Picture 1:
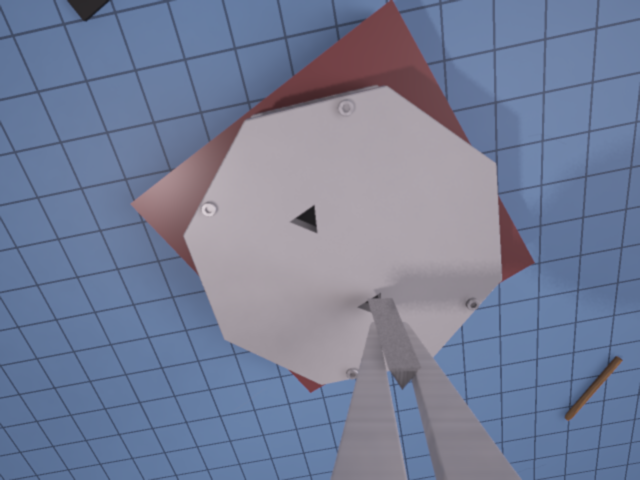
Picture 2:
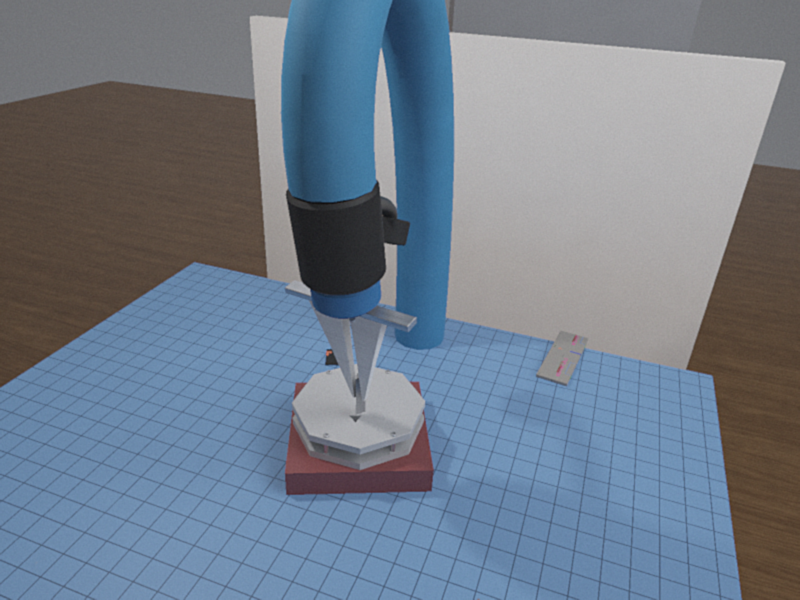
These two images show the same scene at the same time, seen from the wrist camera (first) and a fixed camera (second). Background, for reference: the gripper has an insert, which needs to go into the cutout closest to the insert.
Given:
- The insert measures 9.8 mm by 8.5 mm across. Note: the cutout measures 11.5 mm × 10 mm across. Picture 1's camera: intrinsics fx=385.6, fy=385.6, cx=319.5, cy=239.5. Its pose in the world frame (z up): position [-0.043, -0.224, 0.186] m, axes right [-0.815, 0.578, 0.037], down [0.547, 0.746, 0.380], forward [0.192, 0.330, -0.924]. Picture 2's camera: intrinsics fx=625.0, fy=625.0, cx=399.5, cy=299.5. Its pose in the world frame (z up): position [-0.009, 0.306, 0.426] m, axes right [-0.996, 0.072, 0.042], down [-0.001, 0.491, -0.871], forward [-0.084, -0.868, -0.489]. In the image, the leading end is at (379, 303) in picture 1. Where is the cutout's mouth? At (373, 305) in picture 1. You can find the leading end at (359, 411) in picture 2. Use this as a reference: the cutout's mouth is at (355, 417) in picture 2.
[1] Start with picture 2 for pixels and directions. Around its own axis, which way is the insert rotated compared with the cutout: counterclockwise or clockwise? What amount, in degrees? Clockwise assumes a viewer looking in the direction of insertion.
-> 35° clockwise
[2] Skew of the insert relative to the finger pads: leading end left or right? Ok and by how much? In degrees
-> 2° left
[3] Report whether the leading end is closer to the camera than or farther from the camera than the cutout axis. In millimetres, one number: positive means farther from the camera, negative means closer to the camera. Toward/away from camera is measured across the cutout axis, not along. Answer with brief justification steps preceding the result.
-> Picture 2: leading end at (359, 411), cutout at (355, 417)
Picture 1: leading end at (379, 303), cutout at (373, 305)
Let g be the gap along the axis, d the offset away from picture 2's camera, and s the offset to the right in picture 2
s ≈ 3.3 mm
In picture 2 it looks 5.3 mm out along the axis: 0.77 g + 0.64 d = 5.3
In picture 1 it looks -0.1 mm out along the axis: 0.55 g - 0.8 d - 0.24 s = -0.1
Solving: g = 4.8 mm, d = 2.5 mm
So: 2.5
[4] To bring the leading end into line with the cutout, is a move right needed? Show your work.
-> Leading end at (359, 411), cutout at (355, 417)
Gap along the axis ≈ 4.9 mm
Pushed straight in, it lands at (359, 416)
Its miss has a component of 3.6 px right
Scale that way ≈ 1.1 px/mm
Offset = 3.6 / 1.1 = 3.3 mm
So: No
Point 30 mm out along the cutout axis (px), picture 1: (387, 353)
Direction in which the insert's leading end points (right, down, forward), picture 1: [-0.04, -0.38, 0.93]
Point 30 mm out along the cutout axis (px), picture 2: (355, 391)
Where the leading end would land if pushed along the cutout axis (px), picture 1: (377, 297)
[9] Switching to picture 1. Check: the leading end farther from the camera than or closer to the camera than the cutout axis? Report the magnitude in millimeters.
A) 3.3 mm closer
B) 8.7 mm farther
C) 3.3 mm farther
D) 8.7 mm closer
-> A
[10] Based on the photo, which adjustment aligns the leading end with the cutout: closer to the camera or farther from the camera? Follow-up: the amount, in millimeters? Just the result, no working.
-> 3.3 mm farther
